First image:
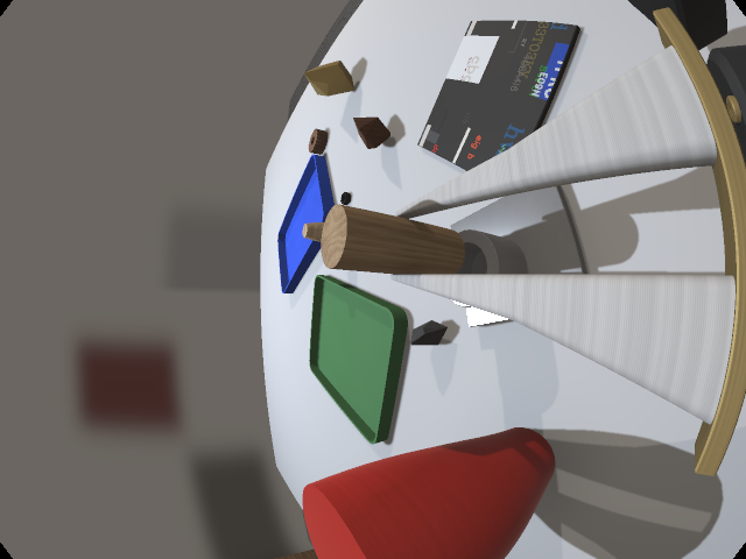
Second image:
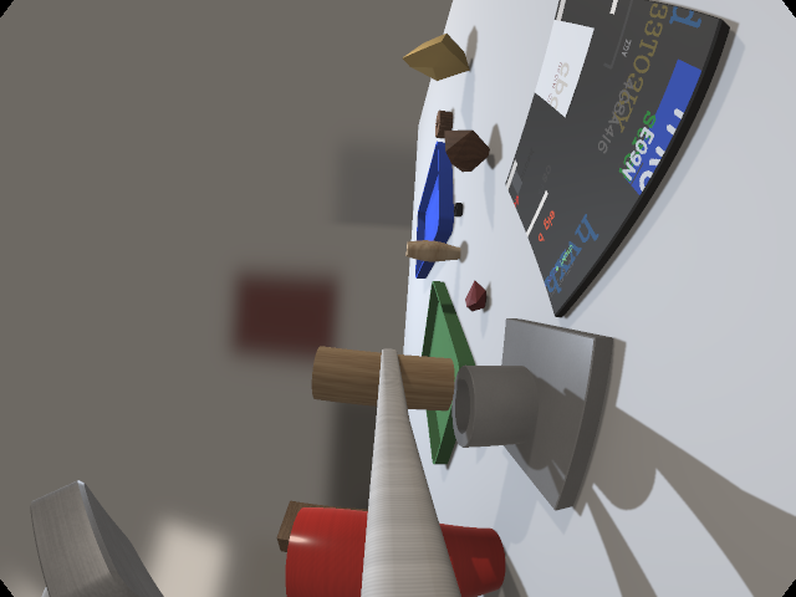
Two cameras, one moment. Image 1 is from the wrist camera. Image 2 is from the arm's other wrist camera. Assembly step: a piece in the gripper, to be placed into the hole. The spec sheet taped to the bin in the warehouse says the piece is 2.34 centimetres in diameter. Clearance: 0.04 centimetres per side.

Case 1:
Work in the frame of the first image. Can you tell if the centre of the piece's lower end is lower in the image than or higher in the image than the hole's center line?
Higher

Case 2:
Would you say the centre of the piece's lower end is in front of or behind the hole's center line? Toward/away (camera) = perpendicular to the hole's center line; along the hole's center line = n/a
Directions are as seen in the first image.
Behind

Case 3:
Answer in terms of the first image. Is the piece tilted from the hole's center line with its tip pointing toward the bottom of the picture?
Yes

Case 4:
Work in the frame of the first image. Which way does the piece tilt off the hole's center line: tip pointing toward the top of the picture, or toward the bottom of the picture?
Down
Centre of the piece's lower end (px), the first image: (446, 253)
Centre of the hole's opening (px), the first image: (466, 268)
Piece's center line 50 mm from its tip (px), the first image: (349, 238)
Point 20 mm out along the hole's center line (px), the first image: (435, 265)
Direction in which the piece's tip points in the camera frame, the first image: [0.86, 0.06, 0.51]
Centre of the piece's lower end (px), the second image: (447, 384)
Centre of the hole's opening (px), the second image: (462, 406)
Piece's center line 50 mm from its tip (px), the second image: (333, 374)
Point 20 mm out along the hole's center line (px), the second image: (416, 406)
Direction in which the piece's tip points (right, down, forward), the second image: [0.99, 0.10, 0.05]
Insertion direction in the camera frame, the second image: [1.00, 0.06, 0.05]
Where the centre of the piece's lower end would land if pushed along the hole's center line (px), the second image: (460, 384)
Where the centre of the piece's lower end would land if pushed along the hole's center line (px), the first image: (454, 254)

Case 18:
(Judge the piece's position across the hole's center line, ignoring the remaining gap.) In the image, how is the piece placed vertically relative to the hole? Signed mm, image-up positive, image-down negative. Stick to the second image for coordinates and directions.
+9.7 mm

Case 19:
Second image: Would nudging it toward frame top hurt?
Yes
